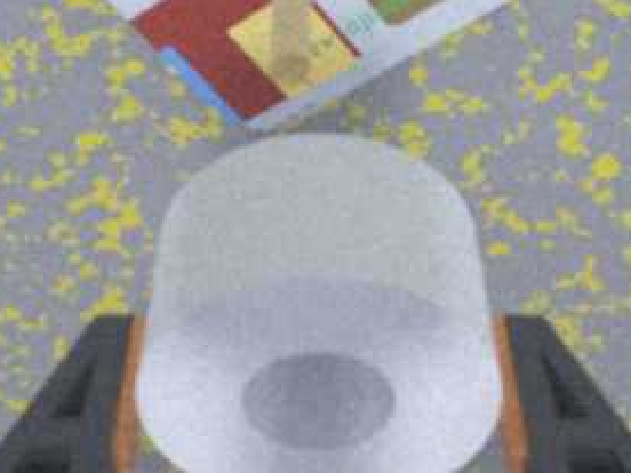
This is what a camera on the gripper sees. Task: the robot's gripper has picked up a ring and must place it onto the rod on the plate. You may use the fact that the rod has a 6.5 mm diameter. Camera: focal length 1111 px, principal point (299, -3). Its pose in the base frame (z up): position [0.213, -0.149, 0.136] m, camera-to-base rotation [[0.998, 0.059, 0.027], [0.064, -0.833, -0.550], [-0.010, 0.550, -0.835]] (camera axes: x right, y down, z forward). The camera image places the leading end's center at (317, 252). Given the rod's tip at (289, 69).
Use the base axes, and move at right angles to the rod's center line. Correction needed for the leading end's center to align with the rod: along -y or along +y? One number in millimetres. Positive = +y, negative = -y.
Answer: -2.0

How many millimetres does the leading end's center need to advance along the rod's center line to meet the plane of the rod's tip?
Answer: 39.5 mm

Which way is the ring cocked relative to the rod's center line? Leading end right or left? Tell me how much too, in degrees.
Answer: 0°

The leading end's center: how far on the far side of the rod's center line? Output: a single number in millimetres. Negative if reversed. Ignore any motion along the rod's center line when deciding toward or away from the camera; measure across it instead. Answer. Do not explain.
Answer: -1.7

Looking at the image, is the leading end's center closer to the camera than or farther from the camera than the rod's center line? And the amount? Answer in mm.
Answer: 1.7 mm closer

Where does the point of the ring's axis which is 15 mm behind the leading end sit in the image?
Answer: (318, 352)

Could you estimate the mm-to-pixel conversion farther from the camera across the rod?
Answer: 5.2

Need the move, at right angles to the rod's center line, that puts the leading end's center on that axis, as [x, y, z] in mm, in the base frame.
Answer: [-4.1, -2.0, 0.0]

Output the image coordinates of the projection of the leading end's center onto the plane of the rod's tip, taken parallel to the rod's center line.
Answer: (316, 60)

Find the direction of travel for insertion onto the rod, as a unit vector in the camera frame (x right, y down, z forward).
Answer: [0.01, -0.55, 0.83]

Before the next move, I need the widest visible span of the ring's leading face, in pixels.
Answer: 315

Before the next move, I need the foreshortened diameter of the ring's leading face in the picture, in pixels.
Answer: 224

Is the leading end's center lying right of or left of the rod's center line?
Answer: Right

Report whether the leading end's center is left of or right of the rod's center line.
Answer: Right

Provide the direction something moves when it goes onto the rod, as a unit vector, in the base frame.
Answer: [0.00, 0.00, -1.00]
